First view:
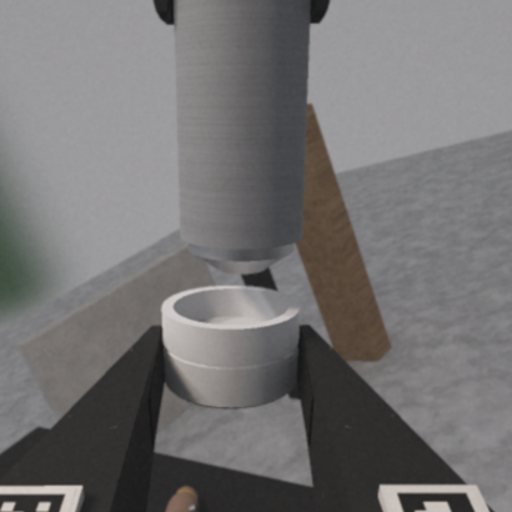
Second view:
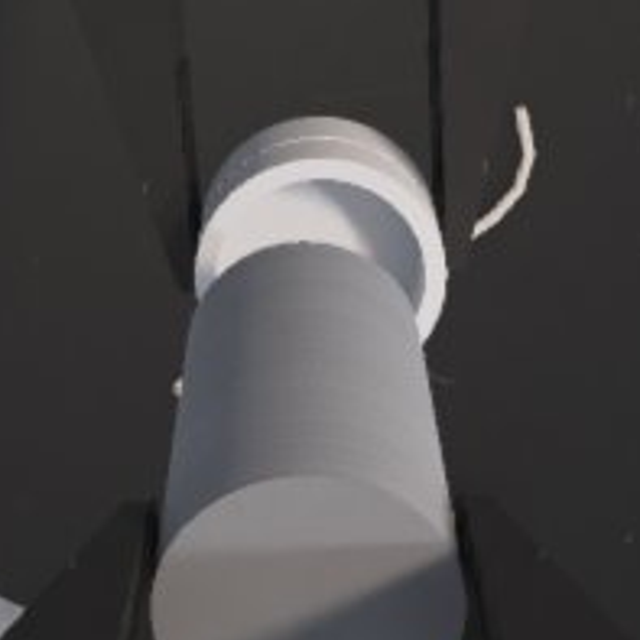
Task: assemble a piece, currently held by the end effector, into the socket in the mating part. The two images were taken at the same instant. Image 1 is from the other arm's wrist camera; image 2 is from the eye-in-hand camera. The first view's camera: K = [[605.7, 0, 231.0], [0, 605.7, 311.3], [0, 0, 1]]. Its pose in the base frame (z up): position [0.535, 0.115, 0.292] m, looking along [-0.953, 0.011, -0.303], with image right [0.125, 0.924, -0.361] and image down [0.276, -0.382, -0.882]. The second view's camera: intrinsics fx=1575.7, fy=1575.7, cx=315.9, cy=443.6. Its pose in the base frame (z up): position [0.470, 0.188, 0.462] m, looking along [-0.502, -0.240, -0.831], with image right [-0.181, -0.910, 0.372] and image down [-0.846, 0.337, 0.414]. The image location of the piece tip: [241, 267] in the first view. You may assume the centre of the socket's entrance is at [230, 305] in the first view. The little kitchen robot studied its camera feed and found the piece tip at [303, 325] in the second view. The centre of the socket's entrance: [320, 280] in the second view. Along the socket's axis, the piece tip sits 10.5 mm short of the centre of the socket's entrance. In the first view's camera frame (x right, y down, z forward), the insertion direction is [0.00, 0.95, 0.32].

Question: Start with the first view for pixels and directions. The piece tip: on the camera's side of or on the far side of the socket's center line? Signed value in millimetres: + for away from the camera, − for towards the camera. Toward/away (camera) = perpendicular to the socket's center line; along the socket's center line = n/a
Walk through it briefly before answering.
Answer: The first view: leading end at [241, 267], socket at [230, 305]
The second view: leading end at [303, 325], socket at [320, 280]
Let g be the gap along the axis, d the offset away from the first view's camera, and s the offset to the right in the first view
s ≈ 3.0 mm
In the first view it looks 11.0 mm out along the axis: 0.95 g + 0.31 d = 11.0
In the second view it looks 6.9 mm out along the axis: 0.37 g + 0.93 d + 0.01 s = 6.9
Solving: g = 10.5 mm, d = 3.2 mm
=> 3.2
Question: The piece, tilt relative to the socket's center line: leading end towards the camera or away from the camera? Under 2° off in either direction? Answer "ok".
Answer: ok
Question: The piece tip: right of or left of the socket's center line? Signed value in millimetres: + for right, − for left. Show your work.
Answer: Leading end at [241, 267], socket at [230, 305]
Gap along the axis ≈ 10.5 mm
Pushed straight in, it lands at [241, 301]
Its miss has a component of 10.2 px right
Scale that way ≈ 3.36 px/mm
Offset = 10.2 / 3.36 = 3.0 mm
=> 3.0
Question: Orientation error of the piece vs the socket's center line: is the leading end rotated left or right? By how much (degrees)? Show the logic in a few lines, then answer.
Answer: Leading end at [241, 267]
50 mm back along its center line: [241, 86]
If it were straight, that would be at [241, 86]
The difference has a component of 0.0 px left
At about 3.74 px/mm, that's 0.0 / 3.74 = 0.0 mm
Its rear end leans asin(0.0 / 50) = 0° that way
=> 0°
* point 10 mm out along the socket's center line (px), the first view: [230, 272]
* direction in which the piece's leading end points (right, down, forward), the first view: [0.00, 0.95, 0.32]
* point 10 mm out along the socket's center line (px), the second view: [321, 304]
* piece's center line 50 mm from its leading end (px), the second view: [306, 481]
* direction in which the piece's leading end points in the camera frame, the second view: [-0.01, -0.47, 0.88]
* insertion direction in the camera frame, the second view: [-0.01, -0.47, 0.88]
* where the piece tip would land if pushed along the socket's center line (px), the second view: [303, 299]
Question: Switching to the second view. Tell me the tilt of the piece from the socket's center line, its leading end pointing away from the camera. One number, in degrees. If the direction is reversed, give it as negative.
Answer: 0
